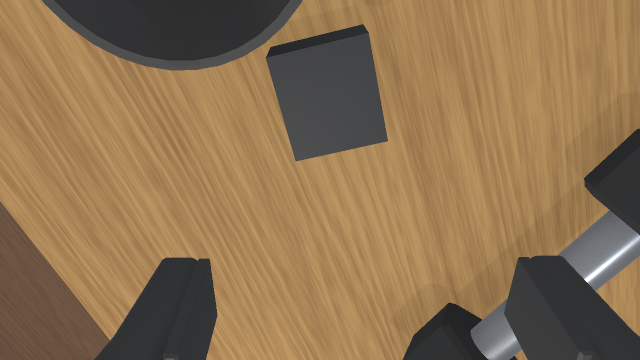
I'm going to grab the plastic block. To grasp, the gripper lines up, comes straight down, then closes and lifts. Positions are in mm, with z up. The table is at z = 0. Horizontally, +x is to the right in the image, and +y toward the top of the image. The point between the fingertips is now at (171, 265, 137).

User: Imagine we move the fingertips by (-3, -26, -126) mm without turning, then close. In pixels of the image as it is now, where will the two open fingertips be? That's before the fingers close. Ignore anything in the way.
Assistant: (265, 154) and (394, 153)

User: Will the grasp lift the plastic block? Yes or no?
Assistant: No

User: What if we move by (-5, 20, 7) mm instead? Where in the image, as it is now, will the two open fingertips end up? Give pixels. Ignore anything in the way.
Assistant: (166, 227) and (521, 226)
